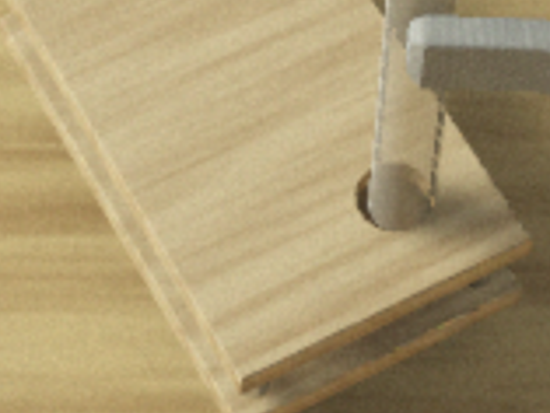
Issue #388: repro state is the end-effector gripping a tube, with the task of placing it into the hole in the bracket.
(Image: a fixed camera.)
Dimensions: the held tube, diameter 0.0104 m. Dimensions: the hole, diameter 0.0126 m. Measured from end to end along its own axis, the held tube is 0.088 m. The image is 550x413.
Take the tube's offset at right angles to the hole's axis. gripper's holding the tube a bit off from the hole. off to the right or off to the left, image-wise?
to the right
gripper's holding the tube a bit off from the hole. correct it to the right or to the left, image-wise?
to the left
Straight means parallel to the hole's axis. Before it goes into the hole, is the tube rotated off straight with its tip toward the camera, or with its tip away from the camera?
It's rotated with its tip toward the camera.
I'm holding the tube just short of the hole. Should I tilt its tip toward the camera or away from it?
Away from the camera.
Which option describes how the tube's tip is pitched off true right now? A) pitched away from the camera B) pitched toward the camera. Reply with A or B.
B
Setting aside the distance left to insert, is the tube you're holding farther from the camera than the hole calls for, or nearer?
Nearer
